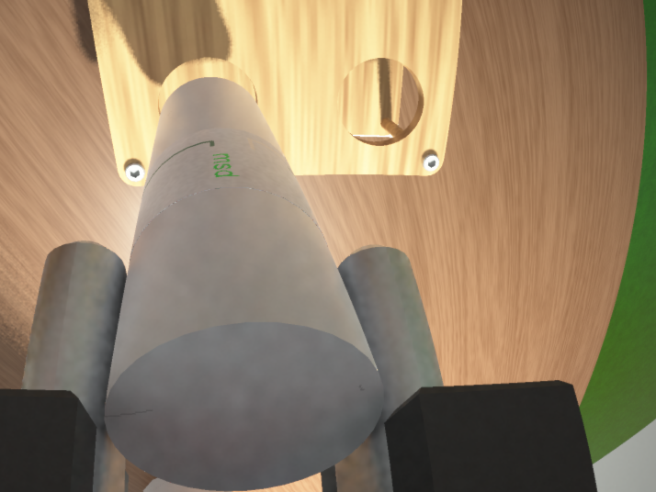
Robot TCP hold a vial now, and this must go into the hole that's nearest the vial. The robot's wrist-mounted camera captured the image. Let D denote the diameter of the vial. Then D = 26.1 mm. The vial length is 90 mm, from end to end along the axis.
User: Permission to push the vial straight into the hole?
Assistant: Yes. It's lined up and straight, so guide it straight in.
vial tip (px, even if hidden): (210, 124)
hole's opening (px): (208, 104)
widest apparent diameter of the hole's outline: 100 px
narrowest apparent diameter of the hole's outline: 92 px
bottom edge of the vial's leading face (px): (209, 165)
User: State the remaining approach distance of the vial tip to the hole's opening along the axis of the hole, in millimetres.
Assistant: Can't tell exactly when looking along the axis: roughly 8 to 23 mm. A side view would help.
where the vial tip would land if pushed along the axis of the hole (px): (207, 107)
